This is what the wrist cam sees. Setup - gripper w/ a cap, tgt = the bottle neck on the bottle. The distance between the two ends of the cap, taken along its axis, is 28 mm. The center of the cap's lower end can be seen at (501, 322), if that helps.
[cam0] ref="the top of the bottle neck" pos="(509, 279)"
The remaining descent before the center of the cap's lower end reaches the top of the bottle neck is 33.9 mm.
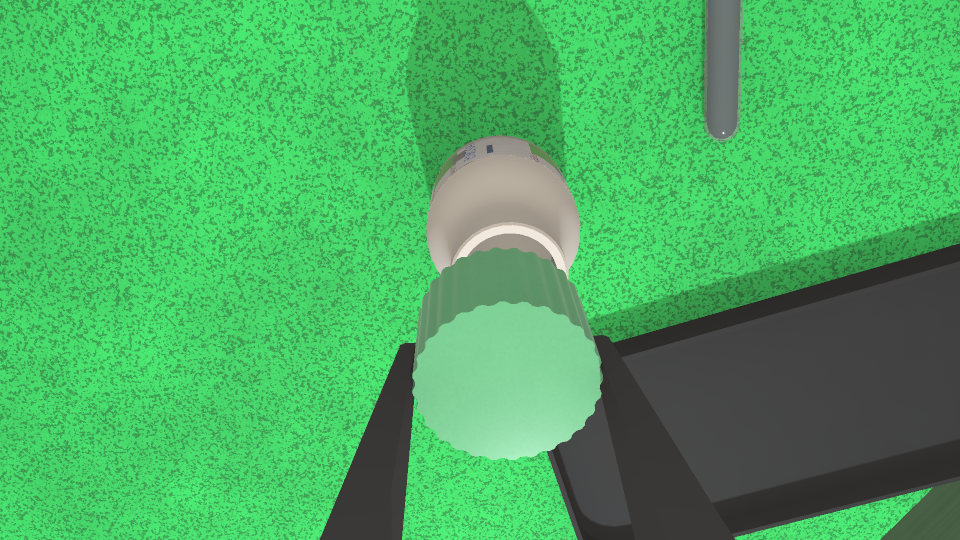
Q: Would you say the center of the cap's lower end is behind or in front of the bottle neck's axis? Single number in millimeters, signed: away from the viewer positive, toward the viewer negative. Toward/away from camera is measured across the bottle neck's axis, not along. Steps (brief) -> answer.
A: Leading end at (501, 322), bottle neck at (509, 279)
Gap along the axis ≈ 33.9 mm
Pushed straight on, it lands at (496, 271)
Its miss has a component of 8.9 px toward the viewer
Scale that way ≈ 3.03 px/mm
Offset = 8.9 / 3.03 = 2.9 mm
So: -2.9
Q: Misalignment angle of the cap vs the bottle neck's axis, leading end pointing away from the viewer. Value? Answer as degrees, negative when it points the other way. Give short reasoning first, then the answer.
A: If it were straight, the cap would be seen about 27° from end-on
It's seen about 30° from end-on
Its back end leans 30 - 27 = 3° away from the viewer, so its leading end points toward the viewer
So: -3
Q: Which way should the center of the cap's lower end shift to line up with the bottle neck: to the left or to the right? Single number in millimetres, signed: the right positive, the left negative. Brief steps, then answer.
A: Leading end at (501, 322), bottle neck at (509, 279)
Gap along the axis ≈ 33.9 mm
Pushed straight on, it lands at (496, 271)
Its miss has a component of 11.8 px to the left
Scale that way ≈ 3.29 px/mm
Offset = 11.8 / 3.29 = 3.6 mm
So: 3.6
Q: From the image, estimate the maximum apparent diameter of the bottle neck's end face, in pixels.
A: 114 px
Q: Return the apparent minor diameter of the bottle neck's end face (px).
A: 104 px
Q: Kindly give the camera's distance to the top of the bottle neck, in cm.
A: 21.1 cm
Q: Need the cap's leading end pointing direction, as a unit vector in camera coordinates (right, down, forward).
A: [-0.03, -0.43, 0.90]
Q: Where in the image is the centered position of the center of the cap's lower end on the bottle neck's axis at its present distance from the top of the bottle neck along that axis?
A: (515, 331)
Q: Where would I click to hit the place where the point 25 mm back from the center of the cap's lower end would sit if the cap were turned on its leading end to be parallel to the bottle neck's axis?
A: (505, 372)
